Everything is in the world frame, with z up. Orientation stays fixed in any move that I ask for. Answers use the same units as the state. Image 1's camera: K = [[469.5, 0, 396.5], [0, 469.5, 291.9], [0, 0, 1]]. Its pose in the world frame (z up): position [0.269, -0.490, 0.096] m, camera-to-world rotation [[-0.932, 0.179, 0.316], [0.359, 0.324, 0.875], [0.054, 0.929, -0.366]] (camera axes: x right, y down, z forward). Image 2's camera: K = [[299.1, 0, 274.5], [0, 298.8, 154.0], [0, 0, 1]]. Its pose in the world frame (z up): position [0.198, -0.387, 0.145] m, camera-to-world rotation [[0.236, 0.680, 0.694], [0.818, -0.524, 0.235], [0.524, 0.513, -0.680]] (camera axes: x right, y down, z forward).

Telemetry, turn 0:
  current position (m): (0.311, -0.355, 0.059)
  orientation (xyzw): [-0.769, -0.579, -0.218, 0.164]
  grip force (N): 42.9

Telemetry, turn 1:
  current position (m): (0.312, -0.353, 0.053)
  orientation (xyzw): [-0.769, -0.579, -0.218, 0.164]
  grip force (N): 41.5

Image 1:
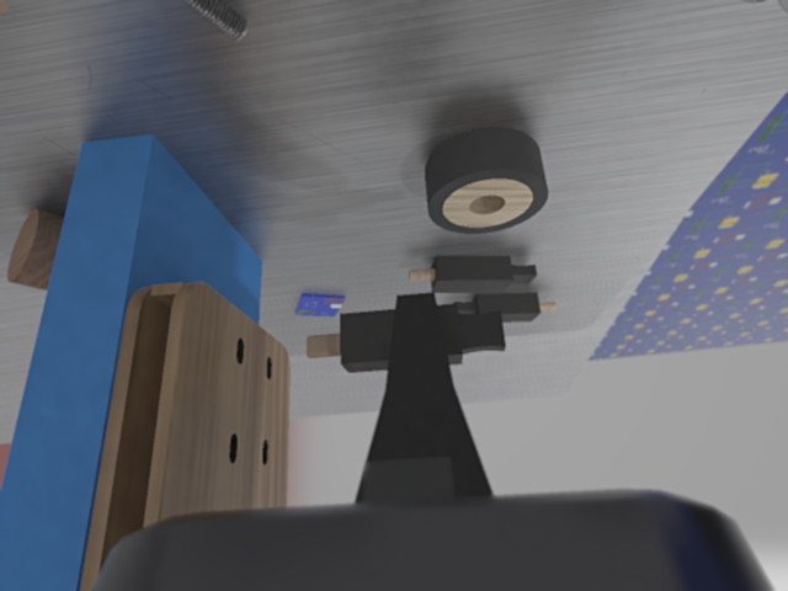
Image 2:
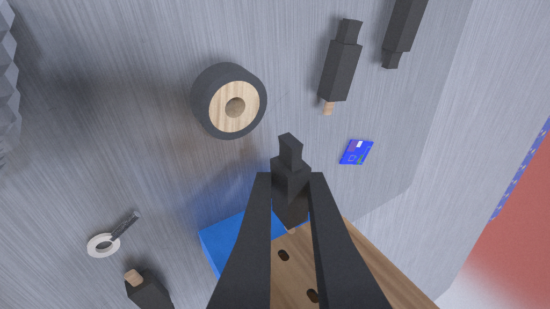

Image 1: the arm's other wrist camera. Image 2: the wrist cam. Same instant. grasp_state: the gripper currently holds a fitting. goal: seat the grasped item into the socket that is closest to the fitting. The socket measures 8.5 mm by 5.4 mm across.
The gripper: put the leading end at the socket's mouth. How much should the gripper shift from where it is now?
(0.019, -0.010, 0.001)

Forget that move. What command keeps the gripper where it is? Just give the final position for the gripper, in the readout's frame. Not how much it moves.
(0.312, -0.353, 0.053)
